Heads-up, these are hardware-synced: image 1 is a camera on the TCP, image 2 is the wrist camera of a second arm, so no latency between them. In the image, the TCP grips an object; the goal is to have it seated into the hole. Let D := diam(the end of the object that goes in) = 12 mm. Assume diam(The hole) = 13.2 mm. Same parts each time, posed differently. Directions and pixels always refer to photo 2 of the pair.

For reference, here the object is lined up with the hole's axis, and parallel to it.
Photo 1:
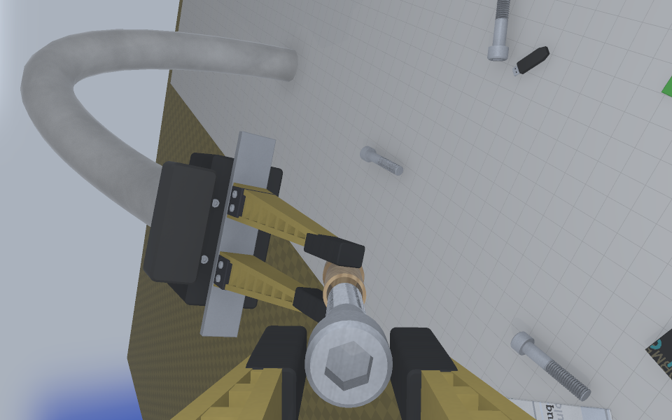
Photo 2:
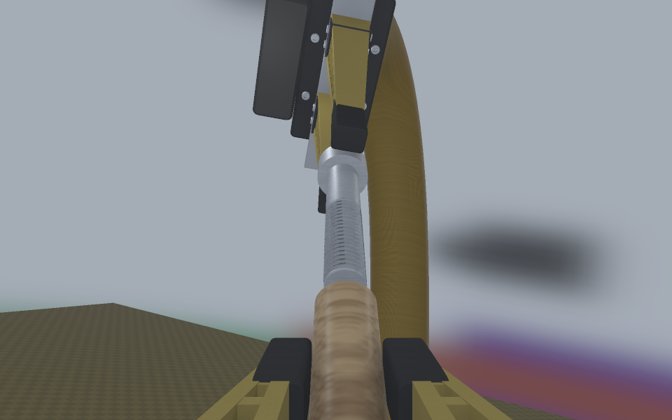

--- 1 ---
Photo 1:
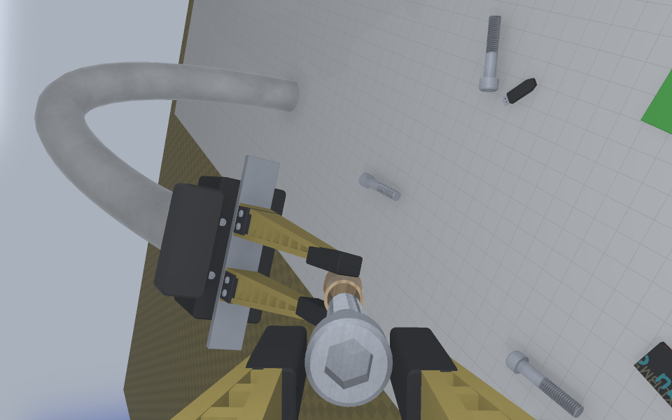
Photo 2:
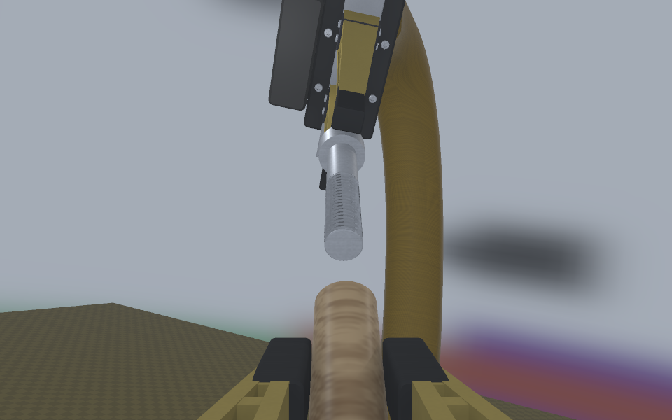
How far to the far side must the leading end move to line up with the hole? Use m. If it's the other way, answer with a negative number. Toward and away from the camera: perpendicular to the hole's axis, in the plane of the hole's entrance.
-0.0001
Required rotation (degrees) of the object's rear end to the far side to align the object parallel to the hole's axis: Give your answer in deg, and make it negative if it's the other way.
0
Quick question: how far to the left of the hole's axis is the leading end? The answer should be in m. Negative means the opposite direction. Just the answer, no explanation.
+0.0001
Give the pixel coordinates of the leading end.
(343, 246)
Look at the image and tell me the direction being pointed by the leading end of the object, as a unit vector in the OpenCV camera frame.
[0.00, 0.52, -0.85]
